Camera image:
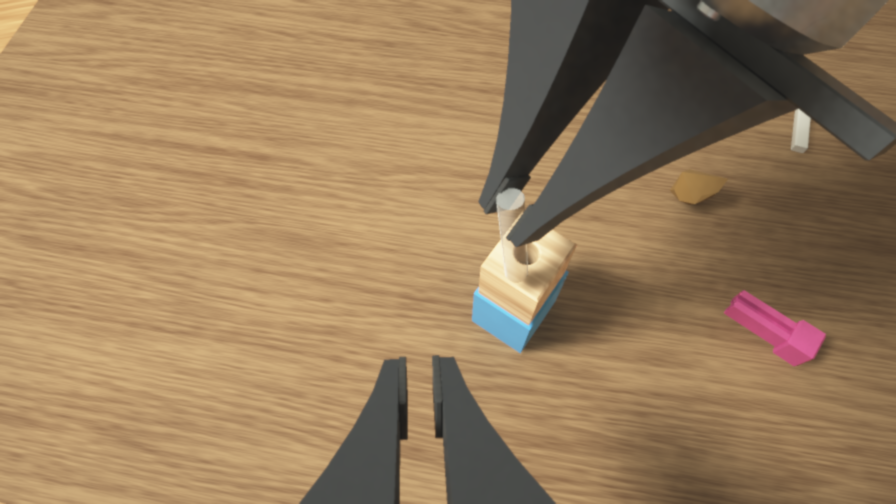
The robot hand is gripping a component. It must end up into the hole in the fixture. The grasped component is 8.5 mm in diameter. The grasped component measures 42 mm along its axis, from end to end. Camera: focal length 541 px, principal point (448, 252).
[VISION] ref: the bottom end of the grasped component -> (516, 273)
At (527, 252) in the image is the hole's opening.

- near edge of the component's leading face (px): (514, 282)
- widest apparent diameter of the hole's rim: 26 px
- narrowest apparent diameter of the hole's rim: 23 px
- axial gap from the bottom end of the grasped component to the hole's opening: 9.5 mm
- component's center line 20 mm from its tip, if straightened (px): (522, 249)
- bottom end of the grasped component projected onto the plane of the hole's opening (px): (514, 283)

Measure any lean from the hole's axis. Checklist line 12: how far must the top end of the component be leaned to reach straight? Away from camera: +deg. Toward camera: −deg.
-7°

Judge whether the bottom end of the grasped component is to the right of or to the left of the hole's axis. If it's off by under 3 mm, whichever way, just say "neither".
neither

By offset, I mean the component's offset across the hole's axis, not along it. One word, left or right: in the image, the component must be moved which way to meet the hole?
right

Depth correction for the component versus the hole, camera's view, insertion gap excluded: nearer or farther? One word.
farther

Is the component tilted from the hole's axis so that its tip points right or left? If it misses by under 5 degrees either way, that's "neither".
right
